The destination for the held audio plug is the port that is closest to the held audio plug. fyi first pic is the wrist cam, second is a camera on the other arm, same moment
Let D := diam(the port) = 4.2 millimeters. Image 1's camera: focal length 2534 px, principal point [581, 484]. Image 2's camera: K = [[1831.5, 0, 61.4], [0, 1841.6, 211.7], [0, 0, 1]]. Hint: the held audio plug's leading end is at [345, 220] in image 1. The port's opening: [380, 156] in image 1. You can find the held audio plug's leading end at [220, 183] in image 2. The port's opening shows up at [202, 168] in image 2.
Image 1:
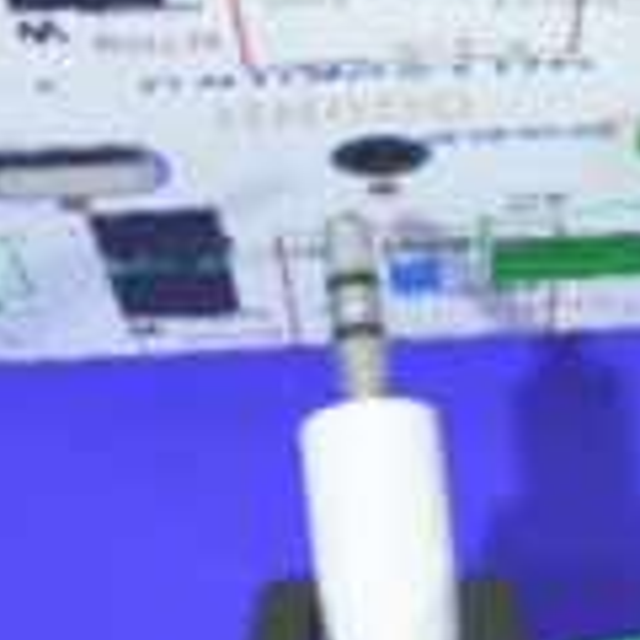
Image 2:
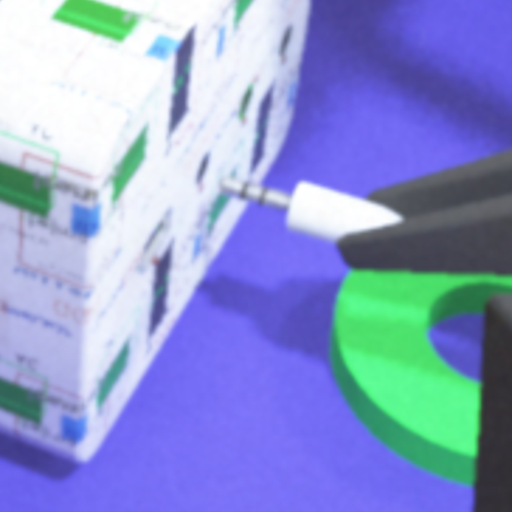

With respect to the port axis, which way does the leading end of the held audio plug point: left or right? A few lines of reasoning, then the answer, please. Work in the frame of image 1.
Leading end at [345, 220]
20 mm back along its center line: [379, 512]
If it were straight, that would be at [360, 514]
The difference has a component of 18.7 px right
At about 15.76 px/mm, that's 18.7 / 15.76 = 1.2 mm
Its tail end leans asin(1.2 / 20) = 3° that way, so its leading end points left
Final answer: left
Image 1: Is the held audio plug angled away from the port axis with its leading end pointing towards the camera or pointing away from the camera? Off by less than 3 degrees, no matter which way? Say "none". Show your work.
Leading end at [345, 220]
20 mm back along its center line: [379, 512]
If it were straight, that would be at [360, 514]
The difference has a component of 0.5 px away from the camera
At about 4.43 px/mm, that's 0.5 / 4.43 = 0.1 mm
Its tail end leans asin(0.1 / 20) = 0° that way
Final answer: none
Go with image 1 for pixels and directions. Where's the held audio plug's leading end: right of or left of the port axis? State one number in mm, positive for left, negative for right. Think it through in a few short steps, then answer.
Leading end at [345, 220], port at [380, 156]
Gap along the axis ≈ 4.6 mm
Pushed straight in, it lands at [342, 156]
Its miss has a component of 37.9 px left
Scale that way ≈ 15.09 px/mm
Offset = 37.9 / 15.09 = 2.5 mm
Final answer: 2.5
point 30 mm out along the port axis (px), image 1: [404, 596]
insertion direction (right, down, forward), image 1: [-0.07, -0.96, 0.29]
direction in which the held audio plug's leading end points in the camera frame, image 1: [-0.13, -0.95, 0.28]
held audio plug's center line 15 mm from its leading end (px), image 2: [300, 208]
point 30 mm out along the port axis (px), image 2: [358, 222]
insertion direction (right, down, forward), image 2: [-0.90, -0.33, 0.30]
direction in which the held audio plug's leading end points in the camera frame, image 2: [-0.92, -0.30, 0.25]
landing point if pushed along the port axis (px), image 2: [197, 175]
